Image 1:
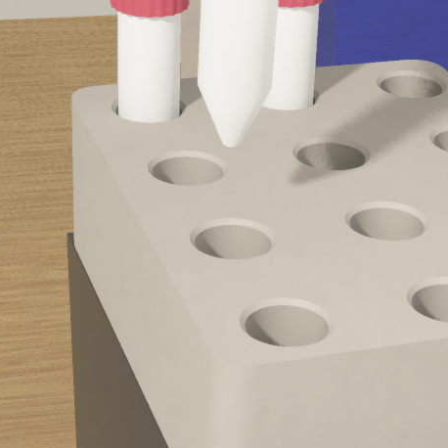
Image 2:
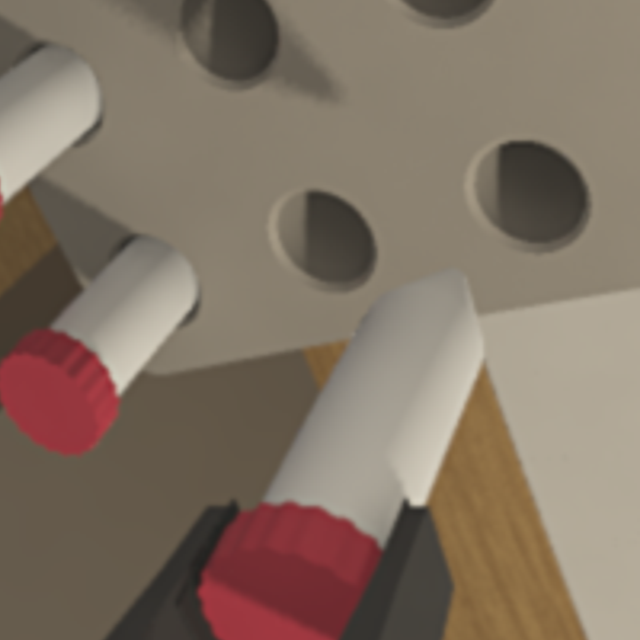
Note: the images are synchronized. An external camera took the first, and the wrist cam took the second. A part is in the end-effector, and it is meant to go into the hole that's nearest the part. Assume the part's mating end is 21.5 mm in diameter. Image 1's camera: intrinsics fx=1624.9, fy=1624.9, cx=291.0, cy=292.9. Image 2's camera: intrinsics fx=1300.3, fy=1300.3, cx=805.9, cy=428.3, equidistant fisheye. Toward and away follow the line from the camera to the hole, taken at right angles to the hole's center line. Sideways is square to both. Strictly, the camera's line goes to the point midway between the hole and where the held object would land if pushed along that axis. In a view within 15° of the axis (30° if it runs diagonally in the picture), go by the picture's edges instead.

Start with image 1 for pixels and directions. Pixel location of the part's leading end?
(231, 142)
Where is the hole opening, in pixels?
(233, 238)
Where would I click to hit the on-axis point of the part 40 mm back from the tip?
(238, 18)
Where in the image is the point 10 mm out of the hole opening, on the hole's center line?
(234, 208)
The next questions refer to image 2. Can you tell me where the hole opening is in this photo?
(527, 196)
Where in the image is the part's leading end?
(452, 280)
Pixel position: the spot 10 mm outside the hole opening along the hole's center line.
(510, 221)
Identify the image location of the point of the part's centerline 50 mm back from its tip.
(366, 456)
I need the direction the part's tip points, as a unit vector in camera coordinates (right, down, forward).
[0.05, -0.61, 0.79]
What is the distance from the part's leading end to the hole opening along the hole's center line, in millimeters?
29.4 mm
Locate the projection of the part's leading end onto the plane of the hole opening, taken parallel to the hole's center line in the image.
(504, 201)
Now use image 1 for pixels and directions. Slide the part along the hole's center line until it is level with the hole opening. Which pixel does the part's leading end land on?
(228, 230)
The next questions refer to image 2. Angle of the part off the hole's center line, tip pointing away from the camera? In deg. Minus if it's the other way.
4
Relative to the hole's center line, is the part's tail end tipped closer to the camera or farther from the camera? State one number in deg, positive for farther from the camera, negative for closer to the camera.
-4
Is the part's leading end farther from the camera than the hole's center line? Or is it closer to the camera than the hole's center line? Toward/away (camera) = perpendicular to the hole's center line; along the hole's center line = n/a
Farther
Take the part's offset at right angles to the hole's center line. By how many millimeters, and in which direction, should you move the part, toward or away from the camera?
3.9 mm toward the camera
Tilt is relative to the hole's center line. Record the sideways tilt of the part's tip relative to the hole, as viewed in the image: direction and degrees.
Left, 4°
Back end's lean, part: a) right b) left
a
